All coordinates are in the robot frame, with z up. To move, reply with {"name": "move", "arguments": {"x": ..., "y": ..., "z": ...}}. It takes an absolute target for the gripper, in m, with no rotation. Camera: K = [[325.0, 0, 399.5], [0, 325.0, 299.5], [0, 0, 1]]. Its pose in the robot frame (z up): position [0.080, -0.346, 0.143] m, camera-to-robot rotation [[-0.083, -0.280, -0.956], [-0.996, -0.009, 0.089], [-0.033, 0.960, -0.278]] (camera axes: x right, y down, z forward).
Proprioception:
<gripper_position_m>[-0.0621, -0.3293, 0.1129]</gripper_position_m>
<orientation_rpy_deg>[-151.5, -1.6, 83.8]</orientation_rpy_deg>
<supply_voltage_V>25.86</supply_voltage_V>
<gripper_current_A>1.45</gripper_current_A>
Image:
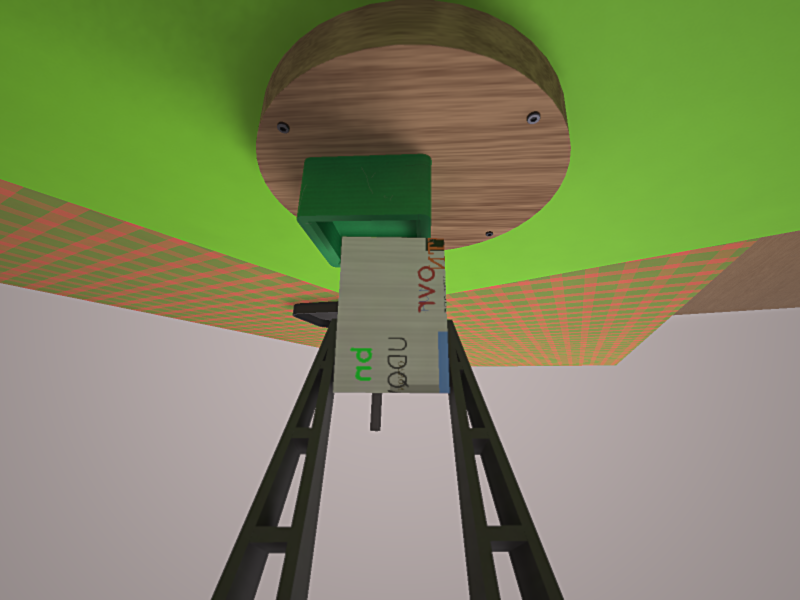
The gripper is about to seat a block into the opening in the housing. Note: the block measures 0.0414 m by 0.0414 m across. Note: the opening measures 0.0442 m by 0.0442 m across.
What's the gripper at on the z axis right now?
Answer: 0.1129 m
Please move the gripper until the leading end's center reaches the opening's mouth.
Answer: {"name": "move", "arguments": {"x": -0.0671, "y": -0.3182, "z": 0.1044}}
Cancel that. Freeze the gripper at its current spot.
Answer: {"name": "move", "arguments": {"x": -0.0621, "y": -0.3293, "z": 0.1129}}
